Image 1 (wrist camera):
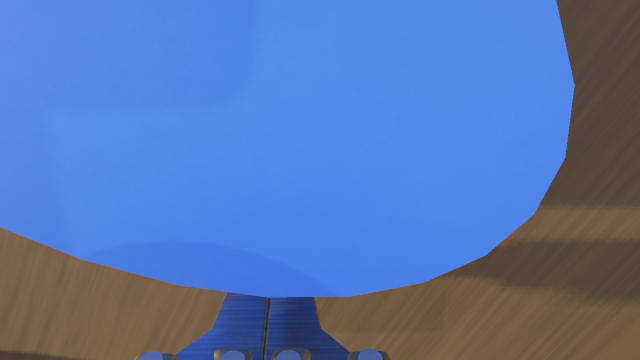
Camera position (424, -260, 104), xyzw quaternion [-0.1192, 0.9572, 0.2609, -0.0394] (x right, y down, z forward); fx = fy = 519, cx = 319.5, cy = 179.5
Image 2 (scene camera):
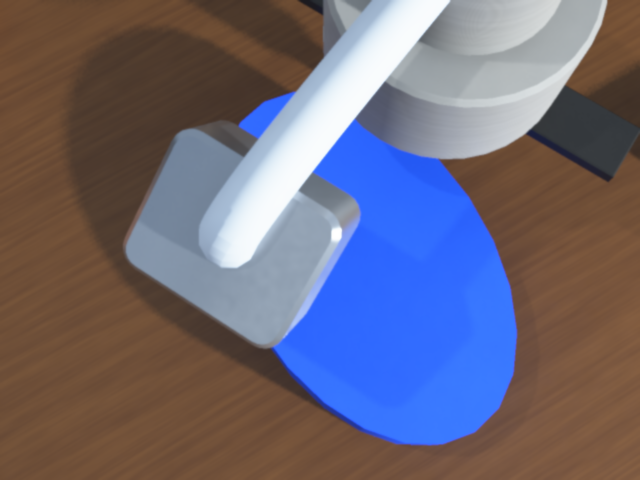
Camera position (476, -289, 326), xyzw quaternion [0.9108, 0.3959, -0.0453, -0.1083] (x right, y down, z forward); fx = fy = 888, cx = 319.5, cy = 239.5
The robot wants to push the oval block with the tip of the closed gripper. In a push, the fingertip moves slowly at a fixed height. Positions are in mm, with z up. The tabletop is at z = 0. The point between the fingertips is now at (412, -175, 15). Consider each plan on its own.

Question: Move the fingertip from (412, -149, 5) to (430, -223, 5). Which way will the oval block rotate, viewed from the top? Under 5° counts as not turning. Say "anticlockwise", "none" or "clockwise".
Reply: anticlockwise

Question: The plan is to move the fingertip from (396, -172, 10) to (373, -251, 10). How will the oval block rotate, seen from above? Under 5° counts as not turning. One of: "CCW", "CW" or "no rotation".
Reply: CCW
